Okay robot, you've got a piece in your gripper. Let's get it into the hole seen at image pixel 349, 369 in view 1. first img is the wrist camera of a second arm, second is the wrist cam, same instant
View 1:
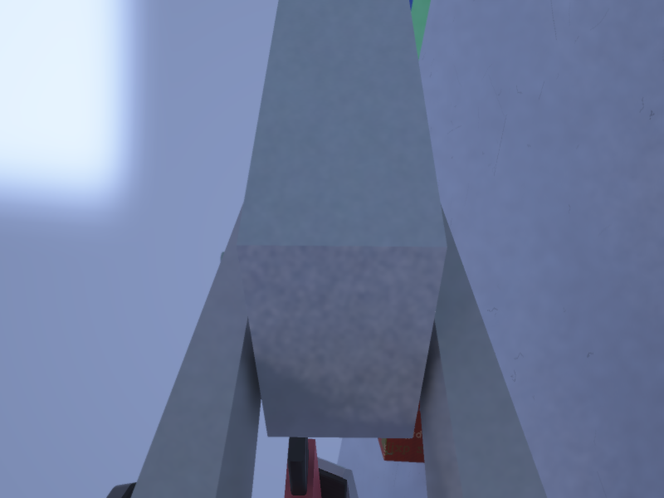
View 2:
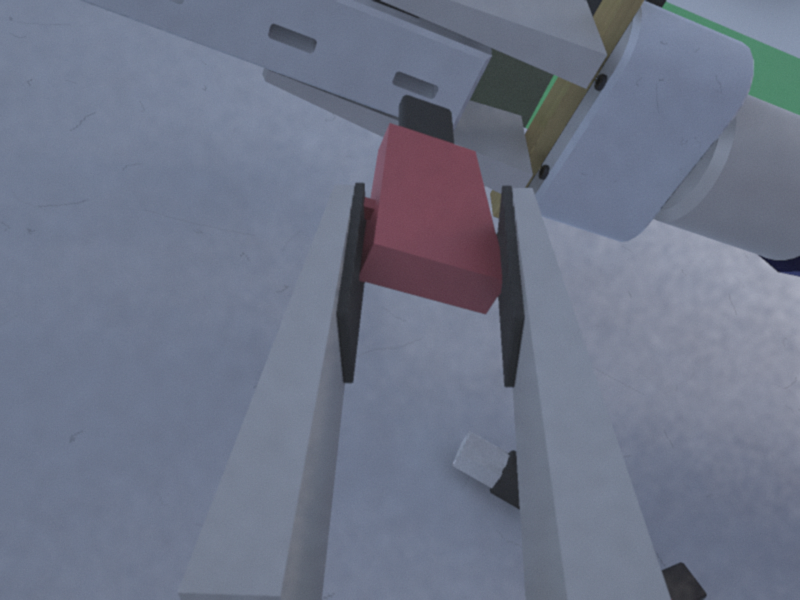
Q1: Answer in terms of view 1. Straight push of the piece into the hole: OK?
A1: No. Swing the piece's rear end 3° further from the camera, pivoting on its leading end. Move the piece 13 mm to the right and 2 mm nearer to the camera. Then guide it straight in.
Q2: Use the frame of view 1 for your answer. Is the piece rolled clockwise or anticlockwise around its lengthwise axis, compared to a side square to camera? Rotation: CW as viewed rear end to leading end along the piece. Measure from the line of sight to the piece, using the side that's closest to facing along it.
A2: Anticlockwise
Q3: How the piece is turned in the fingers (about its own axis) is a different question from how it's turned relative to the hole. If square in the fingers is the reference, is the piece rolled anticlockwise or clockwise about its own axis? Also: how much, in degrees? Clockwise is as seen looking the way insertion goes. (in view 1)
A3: Clockwise, 21°
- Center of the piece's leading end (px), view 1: (297, 438)
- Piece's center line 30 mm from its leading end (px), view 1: (301, 493)
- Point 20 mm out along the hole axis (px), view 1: (347, 416)
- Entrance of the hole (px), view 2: (415, 85)
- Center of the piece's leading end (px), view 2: (425, 108)
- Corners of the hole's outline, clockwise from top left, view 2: (396, 70), (439, 86), (433, 100), (391, 84)
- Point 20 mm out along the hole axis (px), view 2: (413, 122)
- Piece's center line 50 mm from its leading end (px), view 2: (431, 244)
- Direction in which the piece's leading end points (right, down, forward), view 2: [-0.01, -0.72, 0.70]
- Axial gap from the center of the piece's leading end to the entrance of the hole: 34 mm
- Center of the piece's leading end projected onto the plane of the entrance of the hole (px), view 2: (427, 44)
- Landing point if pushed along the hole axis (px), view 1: (290, 363)
